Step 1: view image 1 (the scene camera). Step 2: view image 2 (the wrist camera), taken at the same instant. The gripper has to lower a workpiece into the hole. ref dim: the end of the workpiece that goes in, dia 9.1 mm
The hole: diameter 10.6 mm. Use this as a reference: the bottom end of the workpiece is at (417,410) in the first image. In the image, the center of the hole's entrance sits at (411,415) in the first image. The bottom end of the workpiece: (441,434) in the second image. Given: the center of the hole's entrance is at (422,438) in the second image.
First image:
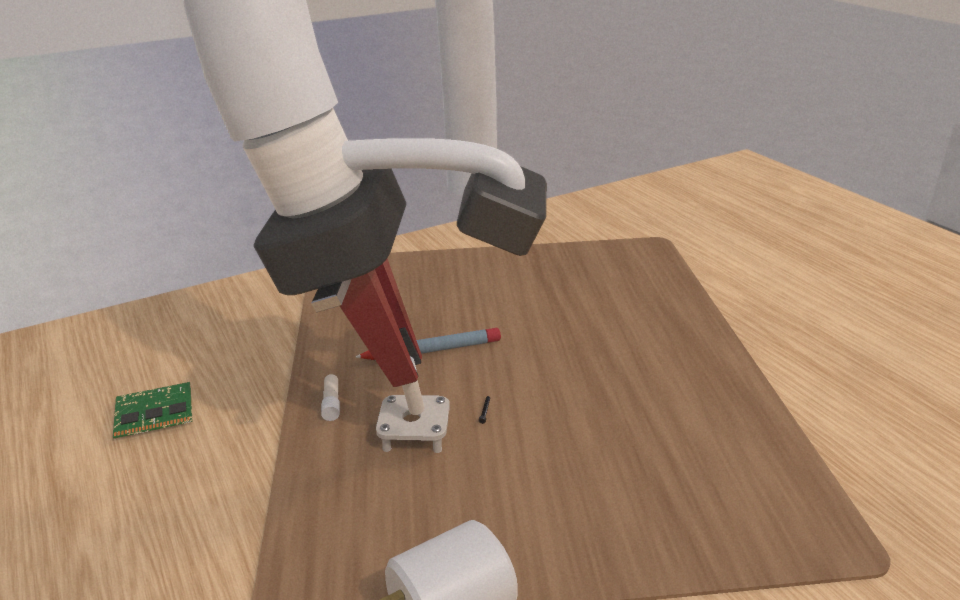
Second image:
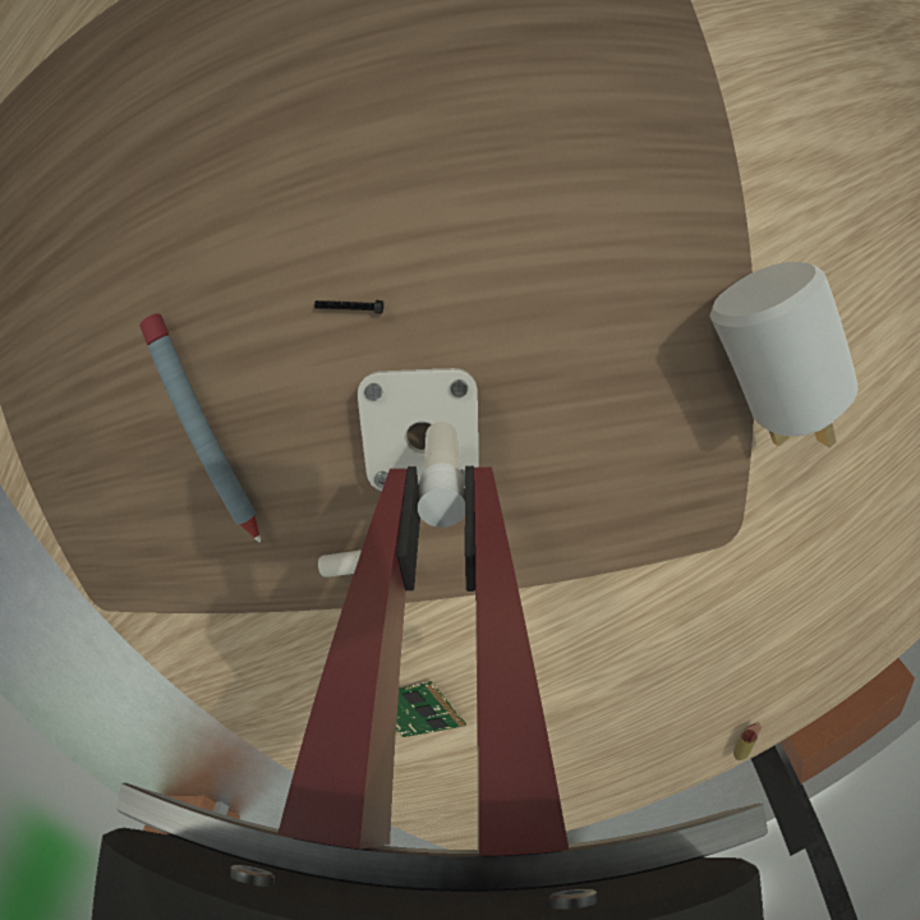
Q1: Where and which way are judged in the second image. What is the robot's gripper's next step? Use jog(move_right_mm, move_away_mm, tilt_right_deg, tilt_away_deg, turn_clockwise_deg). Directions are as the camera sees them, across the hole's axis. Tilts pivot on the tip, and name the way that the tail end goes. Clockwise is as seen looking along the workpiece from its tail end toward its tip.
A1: jog(-5.5, 6.4, -5, -7, 0)
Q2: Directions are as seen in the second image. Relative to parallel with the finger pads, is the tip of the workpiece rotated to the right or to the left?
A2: left
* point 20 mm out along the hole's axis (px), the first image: (409,388)
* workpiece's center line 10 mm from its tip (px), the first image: (413,397)
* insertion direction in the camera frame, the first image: [0.01, 0.86, 0.51]
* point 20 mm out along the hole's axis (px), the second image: (415,464)
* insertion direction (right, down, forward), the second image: [0.02, -0.40, 0.92]
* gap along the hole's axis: 9.6 mm
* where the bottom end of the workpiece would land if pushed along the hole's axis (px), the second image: (443,423)
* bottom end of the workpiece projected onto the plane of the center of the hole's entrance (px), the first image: (418,423)
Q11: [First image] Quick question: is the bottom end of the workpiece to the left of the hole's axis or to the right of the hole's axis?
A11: right
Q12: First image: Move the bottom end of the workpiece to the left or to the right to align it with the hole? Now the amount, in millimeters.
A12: 3.5 mm left
